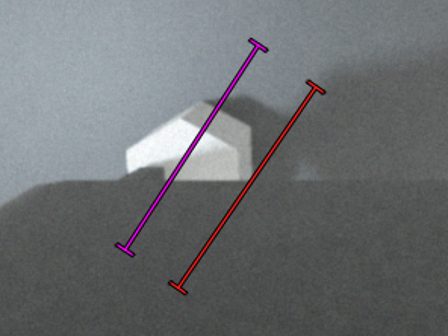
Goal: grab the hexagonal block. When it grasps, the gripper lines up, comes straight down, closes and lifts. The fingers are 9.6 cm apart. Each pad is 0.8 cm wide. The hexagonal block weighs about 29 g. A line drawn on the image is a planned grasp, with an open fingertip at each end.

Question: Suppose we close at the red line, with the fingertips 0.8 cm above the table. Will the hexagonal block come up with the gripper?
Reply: No.
